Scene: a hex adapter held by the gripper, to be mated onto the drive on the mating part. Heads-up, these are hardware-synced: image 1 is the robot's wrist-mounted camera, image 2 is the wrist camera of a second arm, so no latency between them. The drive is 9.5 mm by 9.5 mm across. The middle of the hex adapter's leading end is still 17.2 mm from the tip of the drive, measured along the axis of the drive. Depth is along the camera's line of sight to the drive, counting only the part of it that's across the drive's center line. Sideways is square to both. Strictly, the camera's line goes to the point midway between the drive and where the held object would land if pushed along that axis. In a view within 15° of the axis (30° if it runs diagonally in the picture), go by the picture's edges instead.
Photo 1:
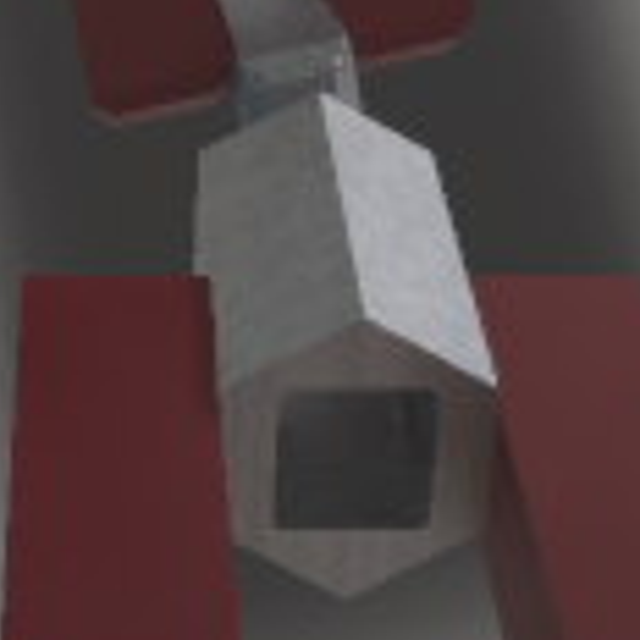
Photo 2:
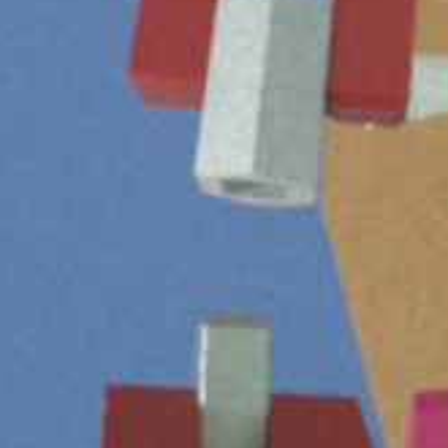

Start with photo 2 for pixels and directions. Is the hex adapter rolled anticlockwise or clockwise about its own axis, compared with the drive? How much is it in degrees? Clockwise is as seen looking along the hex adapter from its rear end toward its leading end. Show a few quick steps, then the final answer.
Across its leading end, its midline runs from (198, 184) to (315, 196)
Matched to the drive, that would run from (198, 181) to (314, 199)
So it's rolled about 12° clockwise
=> clockwise, 12°

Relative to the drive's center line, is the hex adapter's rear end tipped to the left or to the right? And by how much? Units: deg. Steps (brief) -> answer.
Leading end at (256, 190)
20 mm back along its center line: (271, 61)
If it were straight, that would be at (261, 55)
The difference has a component of 9.9 px to the right
At about 6.64 px/mm, that's 9.9 / 6.64 = 1.5 mm
Its rear end leans asin(1.5 / 20) = 4° that way, so its leading end points to the left
=> right, 4°

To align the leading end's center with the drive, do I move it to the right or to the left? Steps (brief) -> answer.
Leading end at (256, 190), drive at (234, 313)
Gap along the axis ≈ 17.2 mm
Pushed straight on, it lands at (251, 314)
Its miss has a component of 17.5 px to the right
Scale that way ≈ 7.18 px/mm
Offset = 17.5 / 7.18 = 2.4 mm
=> left

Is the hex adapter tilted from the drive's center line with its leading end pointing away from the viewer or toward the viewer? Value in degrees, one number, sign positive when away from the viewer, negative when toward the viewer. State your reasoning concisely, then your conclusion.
Leading end at (256, 190)
20 mm back along its center line: (271, 61)
If it were straight, that would be at (261, 55)
The difference has a component of 3.6 px away from the viewer
At about 1.59 px/mm, that's 3.6 / 1.59 = 2.3 mm
Its rear end leans asin(2.3 / 20) = 7° that way, so its leading end points toward the viewer
=> -7
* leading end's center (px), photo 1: (311, 210)
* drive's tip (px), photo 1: (306, 111)
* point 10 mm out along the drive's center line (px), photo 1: (327, 160)
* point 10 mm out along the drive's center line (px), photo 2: (237, 239)
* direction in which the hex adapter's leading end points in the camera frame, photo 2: [-0.13, 0.91, -0.40]
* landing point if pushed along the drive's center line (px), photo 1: (277, 122)
